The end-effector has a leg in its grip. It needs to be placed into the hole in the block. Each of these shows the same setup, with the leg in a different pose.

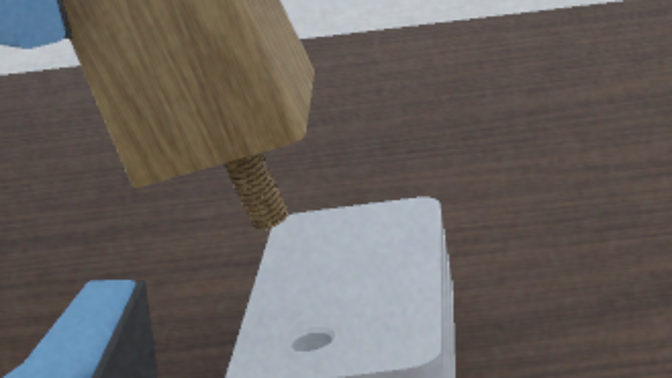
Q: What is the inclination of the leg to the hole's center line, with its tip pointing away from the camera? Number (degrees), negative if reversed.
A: 5
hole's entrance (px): (310, 339)
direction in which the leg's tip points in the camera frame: [0.26, 0.78, 0.57]

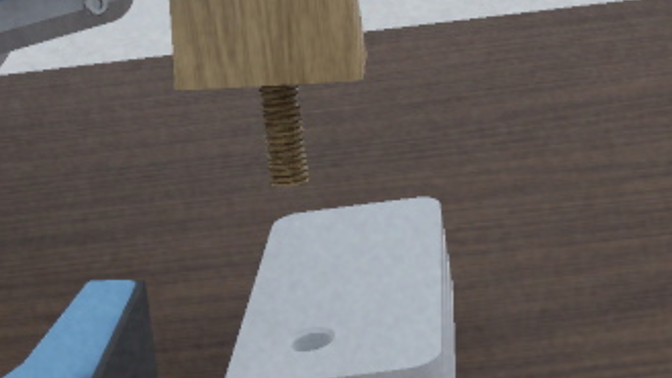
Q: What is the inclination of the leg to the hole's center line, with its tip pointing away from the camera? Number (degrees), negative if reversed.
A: -5
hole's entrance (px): (310, 339)
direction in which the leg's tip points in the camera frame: [0.04, 0.93, 0.37]

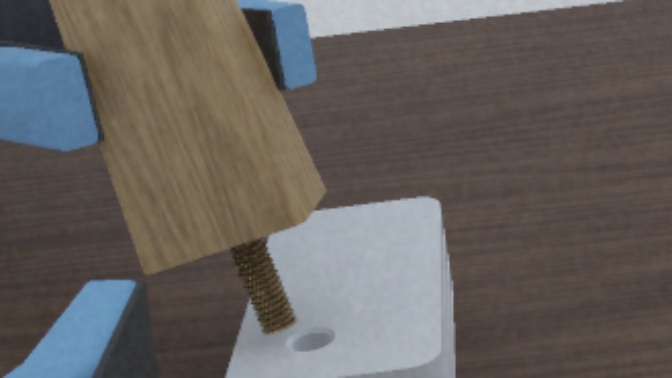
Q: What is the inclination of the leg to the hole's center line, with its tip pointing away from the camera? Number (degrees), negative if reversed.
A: -13
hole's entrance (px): (310, 339)
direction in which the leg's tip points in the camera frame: [0.31, 0.90, 0.29]

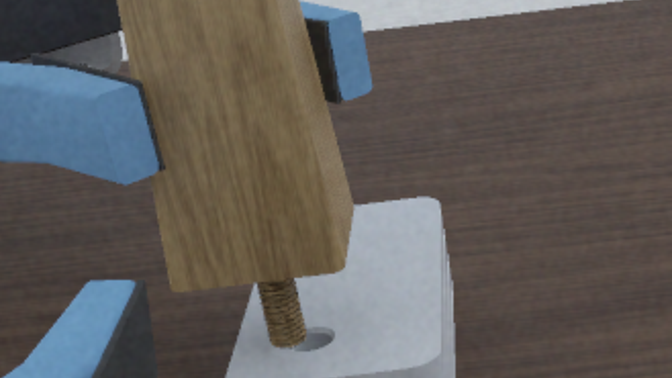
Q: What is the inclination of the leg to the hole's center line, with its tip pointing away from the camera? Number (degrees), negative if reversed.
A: 1
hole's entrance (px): (310, 339)
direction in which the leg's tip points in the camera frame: [0.10, 0.87, 0.48]

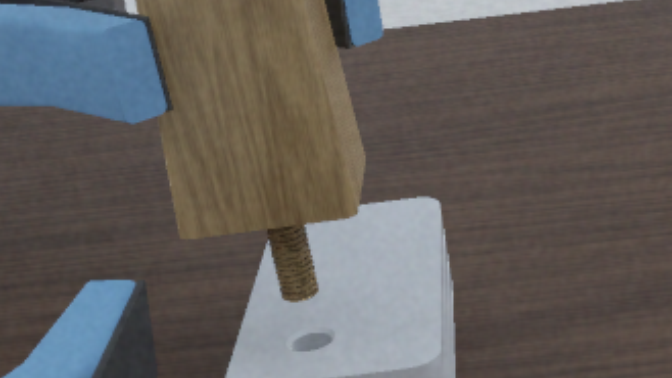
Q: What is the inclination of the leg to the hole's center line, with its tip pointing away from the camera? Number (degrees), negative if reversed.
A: 0
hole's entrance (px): (310, 339)
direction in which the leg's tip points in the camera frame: [0.11, 0.88, 0.47]

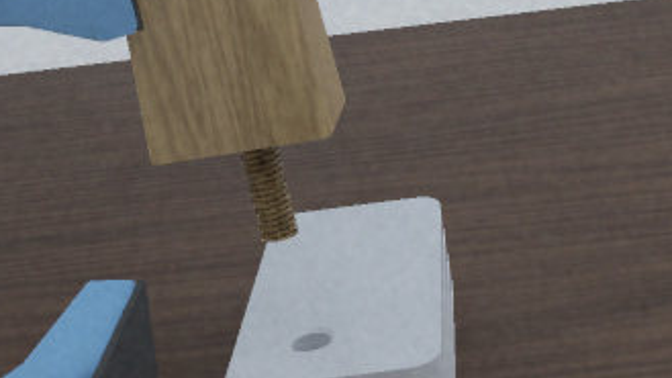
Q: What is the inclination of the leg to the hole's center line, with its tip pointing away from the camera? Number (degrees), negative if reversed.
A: -5
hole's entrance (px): (310, 339)
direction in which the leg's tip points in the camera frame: [0.15, 0.91, 0.39]

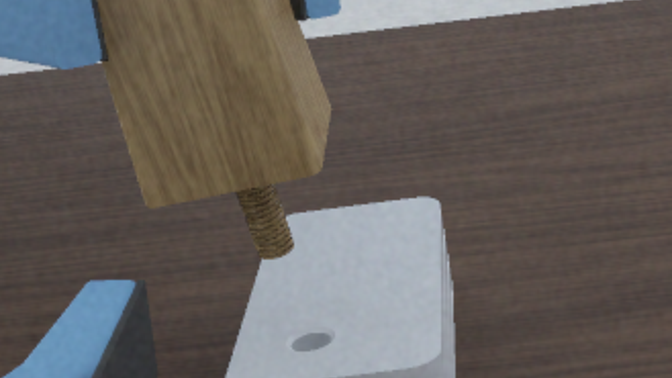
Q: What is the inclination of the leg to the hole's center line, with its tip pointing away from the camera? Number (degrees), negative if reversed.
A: 4
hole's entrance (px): (310, 339)
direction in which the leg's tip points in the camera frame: [0.18, 0.82, 0.54]
